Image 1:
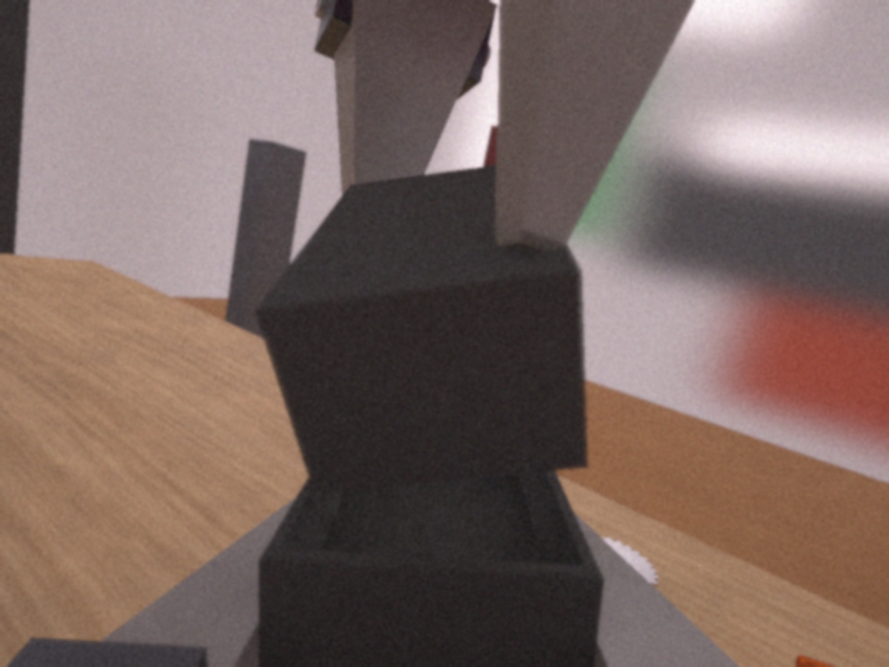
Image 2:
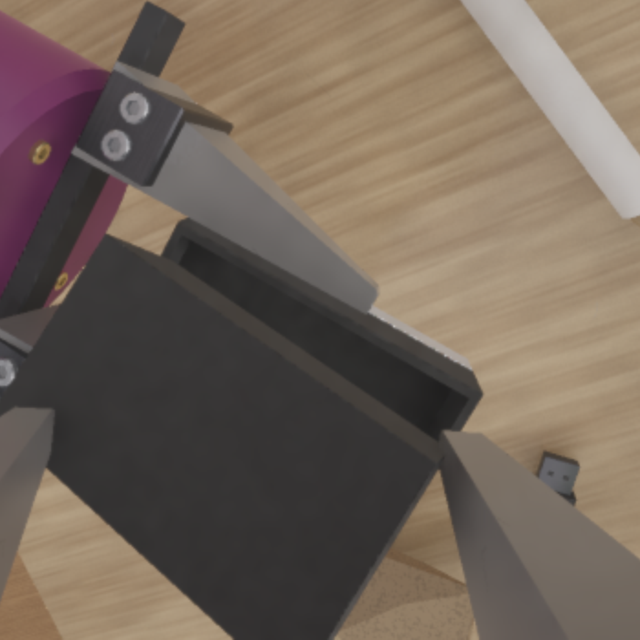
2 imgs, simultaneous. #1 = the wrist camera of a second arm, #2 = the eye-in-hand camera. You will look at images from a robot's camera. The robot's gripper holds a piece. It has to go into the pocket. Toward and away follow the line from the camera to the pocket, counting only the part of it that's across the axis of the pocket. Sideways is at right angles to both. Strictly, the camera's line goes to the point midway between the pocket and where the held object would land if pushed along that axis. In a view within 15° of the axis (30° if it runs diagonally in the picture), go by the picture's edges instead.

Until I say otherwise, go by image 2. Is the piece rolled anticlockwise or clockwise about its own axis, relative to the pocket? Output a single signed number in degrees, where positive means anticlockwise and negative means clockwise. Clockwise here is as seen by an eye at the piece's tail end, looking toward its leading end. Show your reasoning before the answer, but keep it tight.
Across its leading end, its midline runs from (193, 514) to (298, 346)
Matched to the pocket, that would run from (195, 515) to (296, 345)
So it's rolled about 1° clockwise
Final answer: -1
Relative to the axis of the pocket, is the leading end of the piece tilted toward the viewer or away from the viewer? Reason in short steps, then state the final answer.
Leading end at (246, 430)
20 mm back along its center line: (200, 435)
If it were straight, that would be at (222, 484)
The difference has a component of 31.0 px toward the viewer
At about 6.89 px/mm, that's 31.0 / 6.89 = 4.5 mm
Its tail end leans asin(4.5 / 20) = 13° that way, so its leading end points away from the viewer
Final answer: Away
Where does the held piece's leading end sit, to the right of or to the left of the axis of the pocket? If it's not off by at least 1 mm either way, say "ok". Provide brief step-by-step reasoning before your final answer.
Leading end at (246, 430), pocket at (275, 396)
Gap along the axis ≈ 17.4 mm
Pushed straight in, it lands at (261, 395)
Its miss has a component of 13.5 px to the left
Scale that way ≈ 5.44 px/mm
Offset = 13.5 / 5.44 = 2.5 mm
Final answer: Left
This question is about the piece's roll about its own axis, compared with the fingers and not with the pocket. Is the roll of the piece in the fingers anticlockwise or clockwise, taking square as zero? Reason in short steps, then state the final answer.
Across its leading end, its midline runs from (193, 514) to (298, 346)
Square in the fingers, that would run from (241, 535) to (251, 331)
So it's rolled about 31° clockwise
Final answer: Clockwise
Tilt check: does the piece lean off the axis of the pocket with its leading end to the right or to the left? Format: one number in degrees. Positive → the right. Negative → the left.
16
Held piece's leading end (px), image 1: (450, 362)
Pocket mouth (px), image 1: (437, 459)
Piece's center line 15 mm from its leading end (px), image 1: (437, 274)
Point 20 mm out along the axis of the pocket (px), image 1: (444, 343)
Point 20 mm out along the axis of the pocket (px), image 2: (259, 437)
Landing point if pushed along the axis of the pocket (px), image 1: (444, 465)
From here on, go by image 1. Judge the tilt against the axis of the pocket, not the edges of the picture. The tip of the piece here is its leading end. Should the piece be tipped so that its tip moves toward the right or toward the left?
Its tip should move toward the left.
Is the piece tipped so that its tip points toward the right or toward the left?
Its tip points toward the right.
